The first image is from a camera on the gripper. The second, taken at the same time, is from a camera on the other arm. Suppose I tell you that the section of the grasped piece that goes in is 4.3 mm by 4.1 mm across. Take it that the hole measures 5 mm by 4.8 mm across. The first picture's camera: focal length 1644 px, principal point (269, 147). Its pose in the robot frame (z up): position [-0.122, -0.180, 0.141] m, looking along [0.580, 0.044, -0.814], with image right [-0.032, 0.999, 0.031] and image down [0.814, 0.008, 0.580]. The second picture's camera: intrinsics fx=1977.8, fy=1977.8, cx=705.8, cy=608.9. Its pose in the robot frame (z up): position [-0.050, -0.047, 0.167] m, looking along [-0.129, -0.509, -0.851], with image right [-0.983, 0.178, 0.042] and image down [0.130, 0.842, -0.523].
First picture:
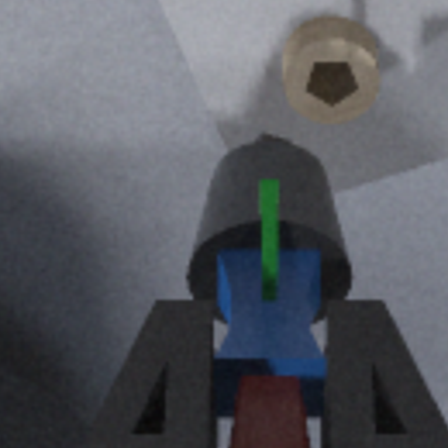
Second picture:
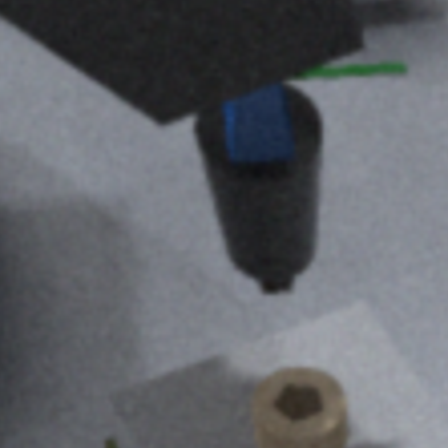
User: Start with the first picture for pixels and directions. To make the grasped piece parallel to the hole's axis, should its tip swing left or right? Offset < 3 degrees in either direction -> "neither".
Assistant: neither

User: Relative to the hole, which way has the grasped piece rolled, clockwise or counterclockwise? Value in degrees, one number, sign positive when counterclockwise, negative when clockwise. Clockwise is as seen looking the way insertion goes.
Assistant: -20.5

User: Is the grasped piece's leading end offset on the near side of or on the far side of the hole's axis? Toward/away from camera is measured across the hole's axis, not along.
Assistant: Far side

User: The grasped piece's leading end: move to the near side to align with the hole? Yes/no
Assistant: Yes

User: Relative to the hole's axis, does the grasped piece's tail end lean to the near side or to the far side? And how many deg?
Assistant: 0.6 degrees to the far side

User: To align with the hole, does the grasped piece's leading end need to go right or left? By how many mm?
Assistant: 5.8 mm right

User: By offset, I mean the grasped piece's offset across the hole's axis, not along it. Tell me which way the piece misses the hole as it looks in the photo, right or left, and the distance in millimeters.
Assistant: Left, 5.8 millimeters
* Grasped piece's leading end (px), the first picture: (269, 152)
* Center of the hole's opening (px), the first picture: (331, 82)
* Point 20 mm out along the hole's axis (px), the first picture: (339, 198)
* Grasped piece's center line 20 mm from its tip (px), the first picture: (269, 288)
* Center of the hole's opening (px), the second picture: (299, 402)
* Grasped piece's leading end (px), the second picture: (275, 280)
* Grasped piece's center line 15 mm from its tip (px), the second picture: (262, 159)
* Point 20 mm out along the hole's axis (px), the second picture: (286, 255)
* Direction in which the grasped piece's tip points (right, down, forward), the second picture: [-0.10, 0.56, 0.82]
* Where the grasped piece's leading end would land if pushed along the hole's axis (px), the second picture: (282, 357)
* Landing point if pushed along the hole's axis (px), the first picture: (269, 91)

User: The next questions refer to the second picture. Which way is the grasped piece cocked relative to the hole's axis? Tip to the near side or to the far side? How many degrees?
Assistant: 0.0 degrees
